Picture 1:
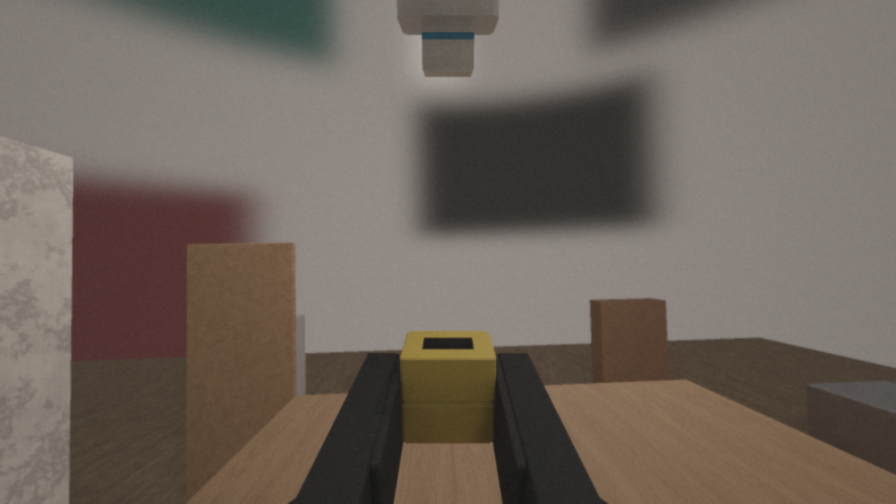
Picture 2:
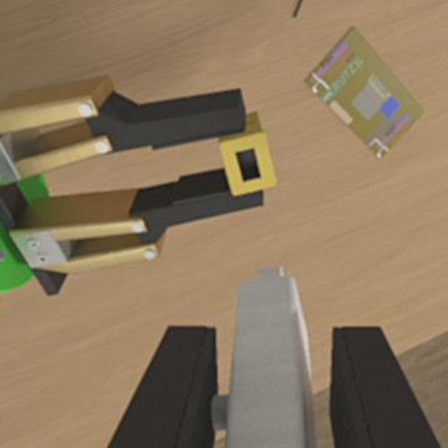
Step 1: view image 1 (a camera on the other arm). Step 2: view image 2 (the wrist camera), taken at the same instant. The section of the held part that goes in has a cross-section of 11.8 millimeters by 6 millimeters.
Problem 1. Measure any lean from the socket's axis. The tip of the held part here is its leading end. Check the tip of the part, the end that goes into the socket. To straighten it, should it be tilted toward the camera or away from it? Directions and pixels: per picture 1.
Toward the camera
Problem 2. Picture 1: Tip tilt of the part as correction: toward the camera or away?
As correction, the tip should be tilted 8° toward the camera.
